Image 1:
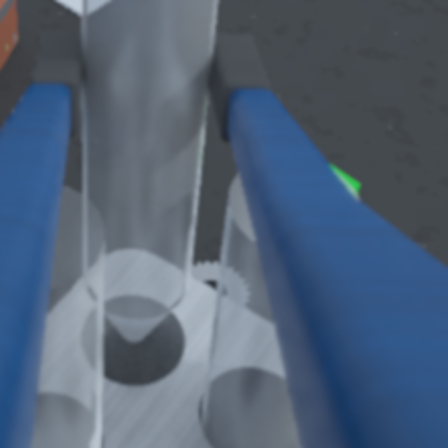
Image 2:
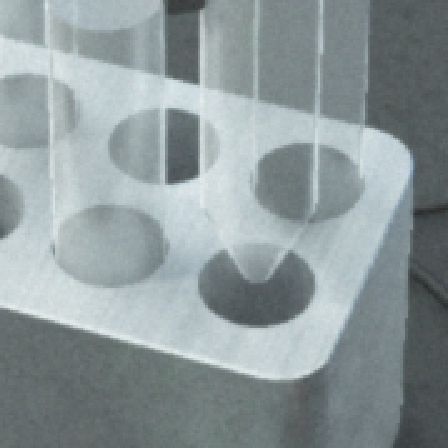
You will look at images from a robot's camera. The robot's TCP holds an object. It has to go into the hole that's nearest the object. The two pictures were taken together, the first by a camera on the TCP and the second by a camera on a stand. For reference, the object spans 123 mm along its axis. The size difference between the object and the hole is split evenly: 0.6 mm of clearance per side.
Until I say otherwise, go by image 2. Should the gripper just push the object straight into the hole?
Yes. It's lined up and straight, so slide it straight in.

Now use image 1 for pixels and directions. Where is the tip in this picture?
(133,330)

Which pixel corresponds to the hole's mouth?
(133,338)

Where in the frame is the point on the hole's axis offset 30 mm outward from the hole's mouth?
(137,255)

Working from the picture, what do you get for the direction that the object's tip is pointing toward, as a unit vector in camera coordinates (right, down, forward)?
[0.01, 0.79, 0.61]

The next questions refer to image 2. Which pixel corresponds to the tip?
(256,272)

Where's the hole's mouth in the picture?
(256,284)

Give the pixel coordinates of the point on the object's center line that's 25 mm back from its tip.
(258,182)

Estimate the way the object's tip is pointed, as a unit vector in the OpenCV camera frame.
[0.03, 0.78, 0.63]

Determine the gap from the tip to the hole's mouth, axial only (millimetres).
3.3

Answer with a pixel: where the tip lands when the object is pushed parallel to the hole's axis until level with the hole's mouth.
(256,284)

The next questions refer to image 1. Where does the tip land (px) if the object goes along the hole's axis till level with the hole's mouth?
(133,339)
